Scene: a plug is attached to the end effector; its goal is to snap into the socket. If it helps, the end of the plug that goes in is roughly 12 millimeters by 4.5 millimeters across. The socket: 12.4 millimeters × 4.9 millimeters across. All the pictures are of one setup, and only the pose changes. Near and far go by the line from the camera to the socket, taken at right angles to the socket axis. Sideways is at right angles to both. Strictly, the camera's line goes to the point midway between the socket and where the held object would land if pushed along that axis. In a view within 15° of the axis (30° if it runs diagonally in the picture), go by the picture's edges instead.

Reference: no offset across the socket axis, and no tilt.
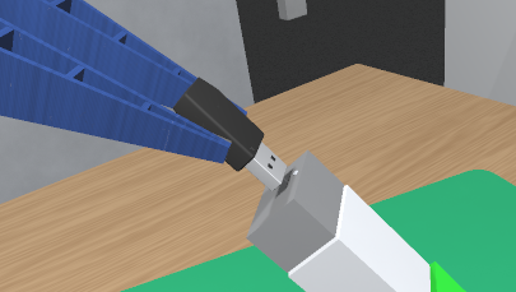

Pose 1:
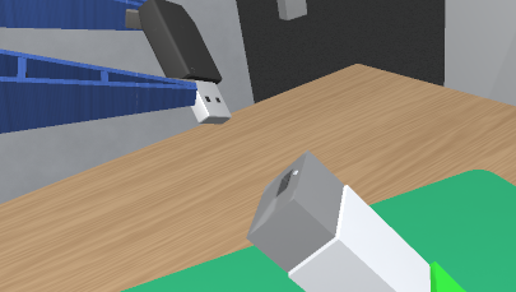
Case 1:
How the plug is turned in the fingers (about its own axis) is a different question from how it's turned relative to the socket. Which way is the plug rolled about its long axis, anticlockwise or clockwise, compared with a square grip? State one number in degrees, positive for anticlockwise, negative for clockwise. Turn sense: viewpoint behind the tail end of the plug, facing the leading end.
-14
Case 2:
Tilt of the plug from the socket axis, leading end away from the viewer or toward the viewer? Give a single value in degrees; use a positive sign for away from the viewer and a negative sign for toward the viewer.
-24
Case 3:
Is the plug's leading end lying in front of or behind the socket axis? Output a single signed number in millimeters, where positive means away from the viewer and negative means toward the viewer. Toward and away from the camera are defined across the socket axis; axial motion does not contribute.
-0.1
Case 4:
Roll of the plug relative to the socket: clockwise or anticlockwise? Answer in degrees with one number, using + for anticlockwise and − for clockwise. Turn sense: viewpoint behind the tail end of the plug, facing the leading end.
0
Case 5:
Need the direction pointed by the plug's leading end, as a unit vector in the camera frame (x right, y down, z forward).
[0.44, 0.90, -0.01]

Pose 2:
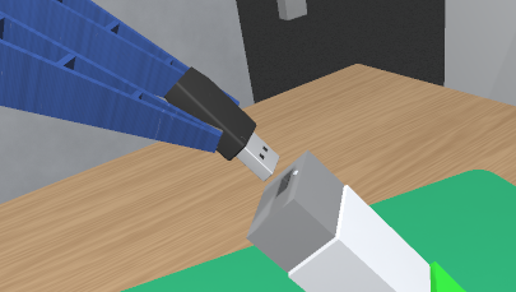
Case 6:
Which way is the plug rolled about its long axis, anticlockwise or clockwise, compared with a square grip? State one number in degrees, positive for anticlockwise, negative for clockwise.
0
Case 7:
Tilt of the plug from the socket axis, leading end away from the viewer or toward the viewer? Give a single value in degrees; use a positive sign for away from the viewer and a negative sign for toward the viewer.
-1
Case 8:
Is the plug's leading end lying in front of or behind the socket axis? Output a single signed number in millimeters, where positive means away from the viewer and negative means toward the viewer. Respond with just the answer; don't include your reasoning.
+1.4
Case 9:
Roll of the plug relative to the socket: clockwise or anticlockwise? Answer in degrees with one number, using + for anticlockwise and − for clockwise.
0
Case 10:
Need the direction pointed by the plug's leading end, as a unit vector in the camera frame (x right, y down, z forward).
[0.69, 0.62, 0.38]

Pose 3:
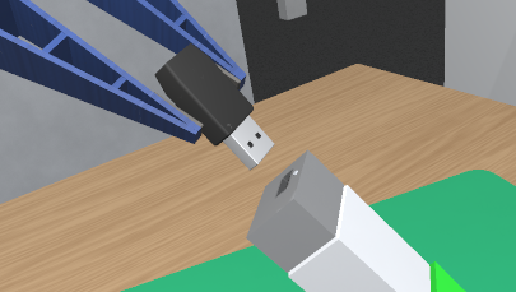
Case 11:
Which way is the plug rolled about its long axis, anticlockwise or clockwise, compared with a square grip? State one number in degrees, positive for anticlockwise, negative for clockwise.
+17
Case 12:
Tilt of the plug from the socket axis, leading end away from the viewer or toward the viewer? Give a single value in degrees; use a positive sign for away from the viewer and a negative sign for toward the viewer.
-3
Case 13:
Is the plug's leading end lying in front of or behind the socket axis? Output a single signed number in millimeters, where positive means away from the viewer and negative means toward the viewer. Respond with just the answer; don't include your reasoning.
-0.7
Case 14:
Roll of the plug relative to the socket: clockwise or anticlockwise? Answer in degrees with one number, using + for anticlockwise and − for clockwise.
-17
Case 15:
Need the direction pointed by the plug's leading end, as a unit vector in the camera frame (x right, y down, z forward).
[0.64, 0.69, 0.34]

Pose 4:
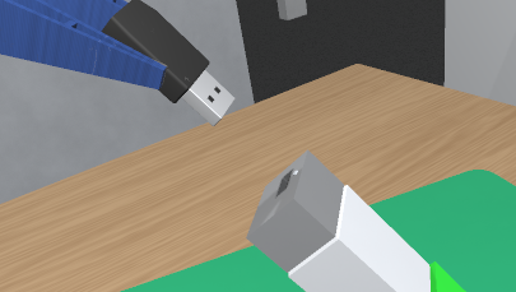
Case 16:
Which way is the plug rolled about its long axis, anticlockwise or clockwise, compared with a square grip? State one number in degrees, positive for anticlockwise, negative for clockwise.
-13
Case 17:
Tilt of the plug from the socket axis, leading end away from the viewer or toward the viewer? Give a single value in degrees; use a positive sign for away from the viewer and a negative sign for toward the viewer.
0
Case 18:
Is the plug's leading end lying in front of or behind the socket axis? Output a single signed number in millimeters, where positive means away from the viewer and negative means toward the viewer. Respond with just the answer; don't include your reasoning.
-1.9
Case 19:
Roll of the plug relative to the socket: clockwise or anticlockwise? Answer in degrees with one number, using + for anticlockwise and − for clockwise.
-11
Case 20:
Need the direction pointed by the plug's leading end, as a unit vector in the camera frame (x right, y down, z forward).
[0.69, 0.61, 0.39]

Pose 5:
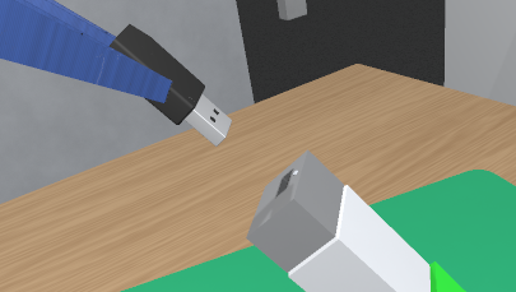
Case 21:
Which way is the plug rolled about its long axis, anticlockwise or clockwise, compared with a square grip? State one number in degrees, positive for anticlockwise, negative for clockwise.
-17
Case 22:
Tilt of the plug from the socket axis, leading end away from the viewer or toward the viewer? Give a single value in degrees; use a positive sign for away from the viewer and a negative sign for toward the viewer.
+3
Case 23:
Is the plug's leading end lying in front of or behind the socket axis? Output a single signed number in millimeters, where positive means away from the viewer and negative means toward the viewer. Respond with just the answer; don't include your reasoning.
-3.9
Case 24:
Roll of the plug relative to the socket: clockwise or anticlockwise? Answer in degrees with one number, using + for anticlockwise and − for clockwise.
+3
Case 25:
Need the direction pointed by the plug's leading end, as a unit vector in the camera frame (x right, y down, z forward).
[0.69, 0.58, 0.43]

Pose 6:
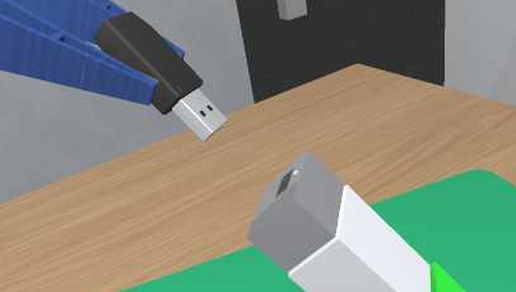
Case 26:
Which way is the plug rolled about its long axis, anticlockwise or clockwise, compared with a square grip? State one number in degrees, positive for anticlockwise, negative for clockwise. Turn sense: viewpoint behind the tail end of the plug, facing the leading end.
0
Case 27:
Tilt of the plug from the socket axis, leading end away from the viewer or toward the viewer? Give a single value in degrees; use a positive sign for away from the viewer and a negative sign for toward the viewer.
-8
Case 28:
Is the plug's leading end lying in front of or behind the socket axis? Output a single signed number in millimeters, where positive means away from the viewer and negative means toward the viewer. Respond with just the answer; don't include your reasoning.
-12.6
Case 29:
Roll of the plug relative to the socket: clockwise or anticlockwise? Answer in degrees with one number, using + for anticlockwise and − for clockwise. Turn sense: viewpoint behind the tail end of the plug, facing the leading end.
0
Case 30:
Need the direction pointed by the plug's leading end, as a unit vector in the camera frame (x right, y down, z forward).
[0.67, 0.70, 0.26]

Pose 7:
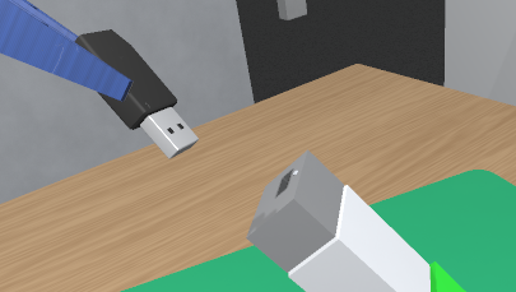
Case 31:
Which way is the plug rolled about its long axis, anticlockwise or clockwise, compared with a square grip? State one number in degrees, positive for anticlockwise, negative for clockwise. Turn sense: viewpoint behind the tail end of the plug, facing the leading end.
-25
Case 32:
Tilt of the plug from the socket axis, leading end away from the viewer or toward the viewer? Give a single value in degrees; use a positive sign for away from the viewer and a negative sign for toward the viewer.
-13
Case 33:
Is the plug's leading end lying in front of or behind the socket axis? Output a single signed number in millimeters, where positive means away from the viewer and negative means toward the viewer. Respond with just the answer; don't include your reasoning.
-10.2
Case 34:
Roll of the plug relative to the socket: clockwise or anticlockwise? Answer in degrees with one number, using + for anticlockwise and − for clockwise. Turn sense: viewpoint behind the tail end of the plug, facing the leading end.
-2
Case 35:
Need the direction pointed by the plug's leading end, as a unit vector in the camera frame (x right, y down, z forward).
[0.63, 0.75, 0.17]
